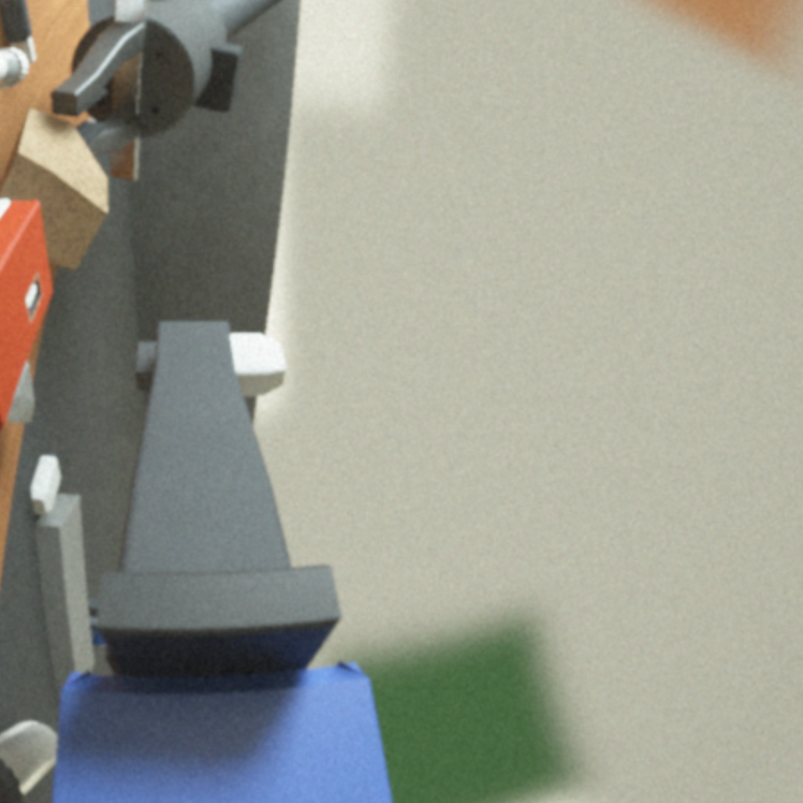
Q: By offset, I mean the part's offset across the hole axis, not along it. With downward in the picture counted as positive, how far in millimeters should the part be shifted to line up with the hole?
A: -20.5 mm
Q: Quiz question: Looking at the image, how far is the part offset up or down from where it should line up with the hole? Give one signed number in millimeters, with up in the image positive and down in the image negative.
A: -20.5 mm
